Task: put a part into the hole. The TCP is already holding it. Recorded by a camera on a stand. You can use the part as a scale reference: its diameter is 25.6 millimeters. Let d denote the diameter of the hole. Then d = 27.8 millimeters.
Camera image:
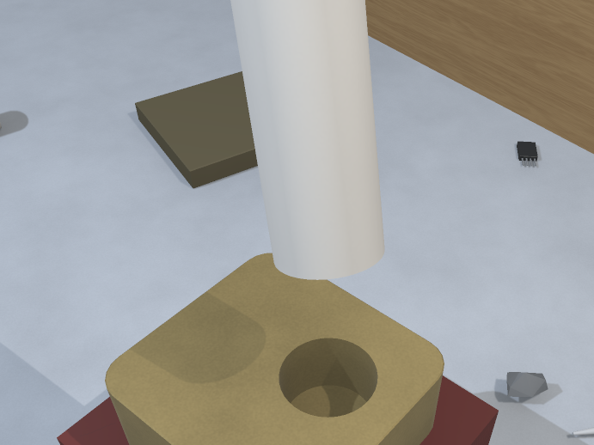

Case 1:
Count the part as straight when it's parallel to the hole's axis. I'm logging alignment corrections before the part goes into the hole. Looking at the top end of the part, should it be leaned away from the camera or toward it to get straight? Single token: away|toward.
toward
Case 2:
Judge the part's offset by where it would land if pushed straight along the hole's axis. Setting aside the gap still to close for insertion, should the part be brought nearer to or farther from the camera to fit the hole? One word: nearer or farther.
farther
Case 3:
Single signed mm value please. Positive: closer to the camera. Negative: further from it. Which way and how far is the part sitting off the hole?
1.4
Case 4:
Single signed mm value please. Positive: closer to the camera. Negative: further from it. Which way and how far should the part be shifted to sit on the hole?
-1.4
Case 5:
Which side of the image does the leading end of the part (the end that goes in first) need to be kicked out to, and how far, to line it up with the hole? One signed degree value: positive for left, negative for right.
6°
